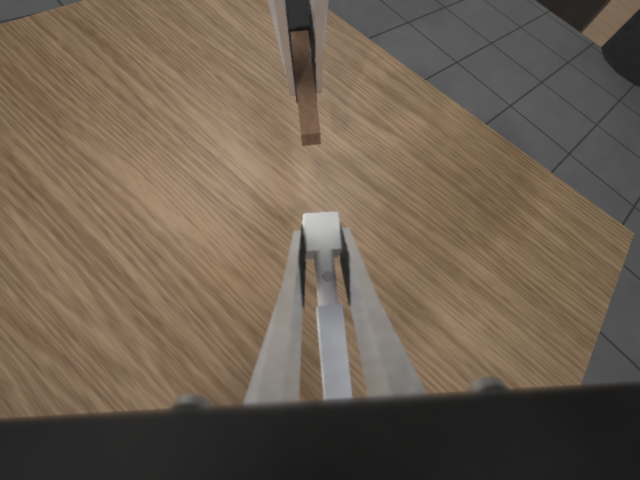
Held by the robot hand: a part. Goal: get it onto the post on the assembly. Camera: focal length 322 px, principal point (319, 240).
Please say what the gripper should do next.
Roll the part 4.5° counterclockwise, as seen from its back end. Then slide it straight on.
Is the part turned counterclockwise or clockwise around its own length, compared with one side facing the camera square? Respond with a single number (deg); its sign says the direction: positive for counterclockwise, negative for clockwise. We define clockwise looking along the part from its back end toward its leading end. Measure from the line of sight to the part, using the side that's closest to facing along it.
-5.7
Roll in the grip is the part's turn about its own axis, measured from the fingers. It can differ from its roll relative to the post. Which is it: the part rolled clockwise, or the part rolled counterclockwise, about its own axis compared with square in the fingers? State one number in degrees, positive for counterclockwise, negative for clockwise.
-4.5
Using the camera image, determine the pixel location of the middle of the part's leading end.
(319, 218)
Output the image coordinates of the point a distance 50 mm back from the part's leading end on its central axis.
(332, 347)
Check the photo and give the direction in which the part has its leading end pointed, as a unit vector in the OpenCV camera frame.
[-0.09, -0.96, 0.28]
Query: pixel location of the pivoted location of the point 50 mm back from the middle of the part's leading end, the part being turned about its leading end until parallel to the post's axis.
(334, 347)
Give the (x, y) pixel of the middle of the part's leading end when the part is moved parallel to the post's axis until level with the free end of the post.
(310, 139)
